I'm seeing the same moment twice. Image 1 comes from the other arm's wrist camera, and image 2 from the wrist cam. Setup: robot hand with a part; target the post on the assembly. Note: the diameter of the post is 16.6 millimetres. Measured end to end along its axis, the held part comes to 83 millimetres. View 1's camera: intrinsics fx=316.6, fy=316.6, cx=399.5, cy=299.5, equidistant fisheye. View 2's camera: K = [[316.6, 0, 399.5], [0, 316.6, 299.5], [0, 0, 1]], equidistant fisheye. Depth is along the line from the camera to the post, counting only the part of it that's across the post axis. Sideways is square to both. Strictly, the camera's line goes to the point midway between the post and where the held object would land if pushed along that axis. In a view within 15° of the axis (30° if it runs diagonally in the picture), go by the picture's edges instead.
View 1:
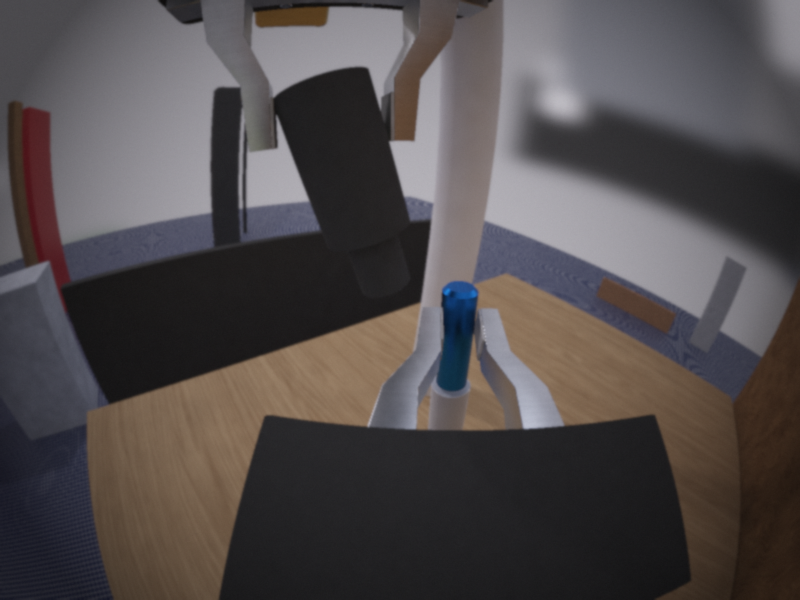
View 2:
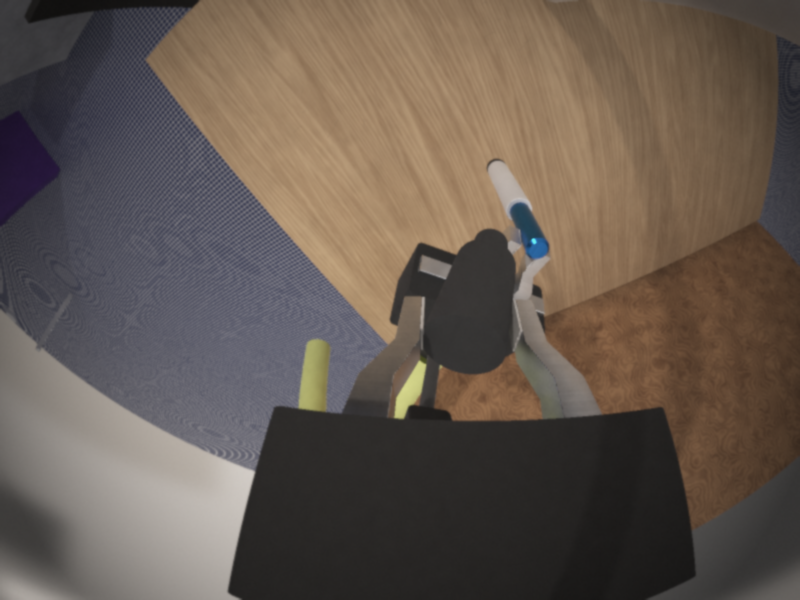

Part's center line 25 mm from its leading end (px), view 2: (485, 266)
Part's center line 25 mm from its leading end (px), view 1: (367, 229)
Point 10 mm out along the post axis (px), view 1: (462, 265)
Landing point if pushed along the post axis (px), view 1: (386, 291)
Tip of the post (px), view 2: (538, 250)
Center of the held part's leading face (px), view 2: (491, 243)
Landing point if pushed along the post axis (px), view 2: (490, 240)
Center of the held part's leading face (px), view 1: (386, 284)
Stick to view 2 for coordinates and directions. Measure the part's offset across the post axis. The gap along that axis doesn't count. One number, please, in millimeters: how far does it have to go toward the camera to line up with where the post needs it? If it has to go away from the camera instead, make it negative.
-19.5 mm
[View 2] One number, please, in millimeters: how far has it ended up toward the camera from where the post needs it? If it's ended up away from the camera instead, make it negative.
+19.5 mm
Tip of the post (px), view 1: (460, 286)
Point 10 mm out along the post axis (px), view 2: (542, 259)
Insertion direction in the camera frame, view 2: [0.09, -0.67, 0.74]
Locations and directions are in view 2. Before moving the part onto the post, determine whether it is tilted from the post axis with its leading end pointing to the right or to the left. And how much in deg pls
Right, 14°
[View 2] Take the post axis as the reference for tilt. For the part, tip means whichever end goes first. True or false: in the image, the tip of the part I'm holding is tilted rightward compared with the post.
True
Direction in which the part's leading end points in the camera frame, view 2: [0.35, -0.64, 0.69]
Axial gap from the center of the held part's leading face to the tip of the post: 3.3 mm
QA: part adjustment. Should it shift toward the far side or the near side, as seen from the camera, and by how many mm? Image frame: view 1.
Far side, 7.1 mm
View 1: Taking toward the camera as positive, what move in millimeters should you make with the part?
-7.1 mm
